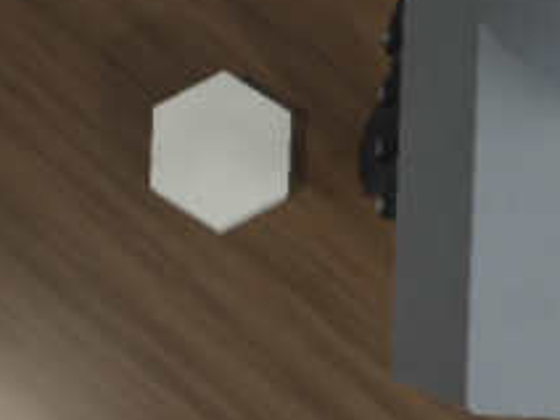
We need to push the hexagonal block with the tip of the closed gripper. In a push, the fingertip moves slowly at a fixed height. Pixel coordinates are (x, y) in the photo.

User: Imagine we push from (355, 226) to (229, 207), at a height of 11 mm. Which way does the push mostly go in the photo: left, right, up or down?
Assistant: left

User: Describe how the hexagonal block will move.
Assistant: It slides, and turns clockwise by about 35° (seen from above).
